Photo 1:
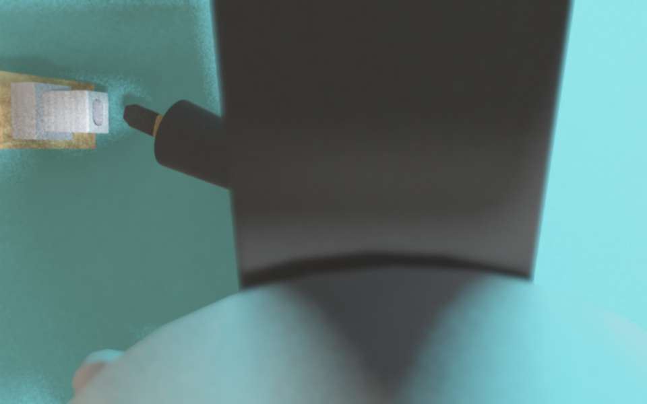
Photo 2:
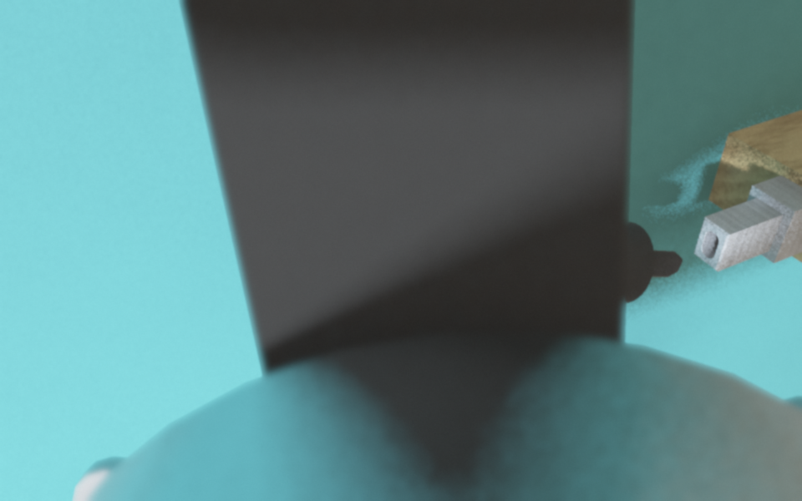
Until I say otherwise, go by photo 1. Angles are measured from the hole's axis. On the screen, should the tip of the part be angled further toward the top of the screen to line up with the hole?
No

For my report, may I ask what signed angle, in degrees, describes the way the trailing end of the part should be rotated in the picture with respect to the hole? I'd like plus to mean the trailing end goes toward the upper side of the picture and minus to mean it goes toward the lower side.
+20°

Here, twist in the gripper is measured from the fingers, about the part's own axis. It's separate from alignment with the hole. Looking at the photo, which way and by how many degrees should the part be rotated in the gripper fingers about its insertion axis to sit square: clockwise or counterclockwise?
counterclockwise, 9°

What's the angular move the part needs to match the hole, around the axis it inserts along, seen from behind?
7 degrees clockwise

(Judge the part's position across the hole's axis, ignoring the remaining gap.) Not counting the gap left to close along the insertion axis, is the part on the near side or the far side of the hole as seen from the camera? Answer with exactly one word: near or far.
near

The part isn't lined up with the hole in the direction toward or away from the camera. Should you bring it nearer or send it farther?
Farther

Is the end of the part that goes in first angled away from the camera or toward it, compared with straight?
toward

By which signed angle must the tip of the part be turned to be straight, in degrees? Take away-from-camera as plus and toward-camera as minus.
+5°
